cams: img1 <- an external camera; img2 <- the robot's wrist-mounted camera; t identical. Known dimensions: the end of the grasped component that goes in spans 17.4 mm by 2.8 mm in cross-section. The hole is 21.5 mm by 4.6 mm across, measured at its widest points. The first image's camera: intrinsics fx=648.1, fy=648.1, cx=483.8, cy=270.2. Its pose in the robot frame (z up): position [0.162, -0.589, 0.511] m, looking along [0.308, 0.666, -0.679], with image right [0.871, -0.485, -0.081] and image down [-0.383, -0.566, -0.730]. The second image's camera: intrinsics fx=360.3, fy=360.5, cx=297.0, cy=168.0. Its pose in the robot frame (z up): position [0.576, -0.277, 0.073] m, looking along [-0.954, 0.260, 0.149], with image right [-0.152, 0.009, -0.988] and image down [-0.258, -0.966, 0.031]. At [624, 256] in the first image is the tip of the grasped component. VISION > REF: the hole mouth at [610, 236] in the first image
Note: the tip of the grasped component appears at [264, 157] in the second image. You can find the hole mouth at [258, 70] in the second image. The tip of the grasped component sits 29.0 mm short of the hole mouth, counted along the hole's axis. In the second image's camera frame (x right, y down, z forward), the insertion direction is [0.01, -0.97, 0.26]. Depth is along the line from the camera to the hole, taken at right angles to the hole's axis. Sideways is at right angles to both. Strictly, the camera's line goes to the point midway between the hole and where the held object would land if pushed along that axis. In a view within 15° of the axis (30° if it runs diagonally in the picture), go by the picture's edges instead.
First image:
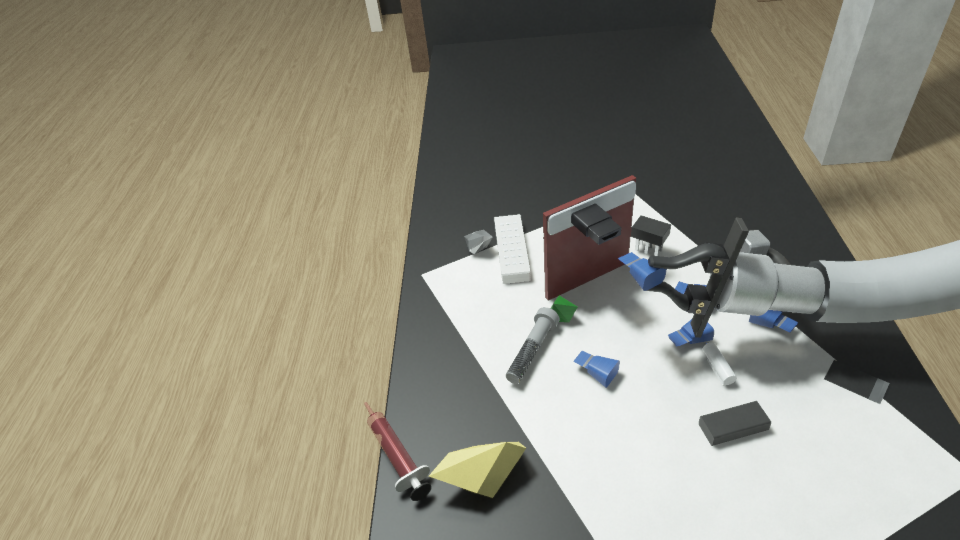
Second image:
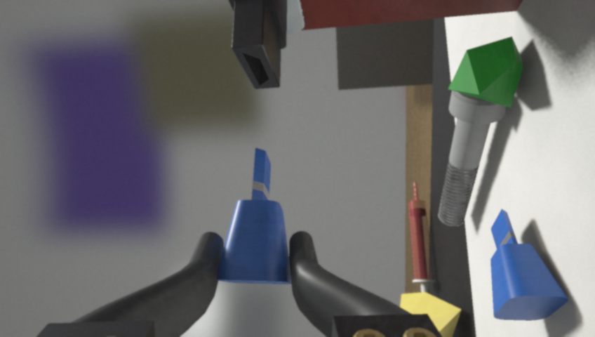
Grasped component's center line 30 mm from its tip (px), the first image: [647, 273]
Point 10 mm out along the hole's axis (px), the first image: [616, 241]
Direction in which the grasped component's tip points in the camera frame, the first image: [-0.55, -0.53, 0.65]
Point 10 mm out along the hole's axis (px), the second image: [257, 97]
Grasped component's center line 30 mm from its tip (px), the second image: [258, 250]
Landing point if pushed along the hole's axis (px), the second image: [267, 77]
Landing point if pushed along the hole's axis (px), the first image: [605, 239]
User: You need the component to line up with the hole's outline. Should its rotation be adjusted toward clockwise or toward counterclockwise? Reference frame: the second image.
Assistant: It should be adjusted toward counterclockwise.
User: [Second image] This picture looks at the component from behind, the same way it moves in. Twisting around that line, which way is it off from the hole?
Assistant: Clockwise.
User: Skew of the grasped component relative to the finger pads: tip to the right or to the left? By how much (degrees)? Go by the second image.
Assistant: Right, 2.7°
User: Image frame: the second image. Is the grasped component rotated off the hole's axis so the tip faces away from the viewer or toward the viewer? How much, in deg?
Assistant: Away, 4.2°
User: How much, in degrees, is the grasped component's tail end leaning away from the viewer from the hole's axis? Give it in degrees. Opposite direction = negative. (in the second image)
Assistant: -4.2
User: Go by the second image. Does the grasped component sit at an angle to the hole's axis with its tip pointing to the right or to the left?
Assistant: Right
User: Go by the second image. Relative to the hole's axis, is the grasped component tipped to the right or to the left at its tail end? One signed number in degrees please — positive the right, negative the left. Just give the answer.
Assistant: -1.6
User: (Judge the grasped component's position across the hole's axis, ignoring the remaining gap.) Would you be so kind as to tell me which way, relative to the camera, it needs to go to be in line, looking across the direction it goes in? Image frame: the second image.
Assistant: Toward the camera
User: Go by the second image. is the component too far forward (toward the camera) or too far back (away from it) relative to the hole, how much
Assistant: too far back, 4.6 mm
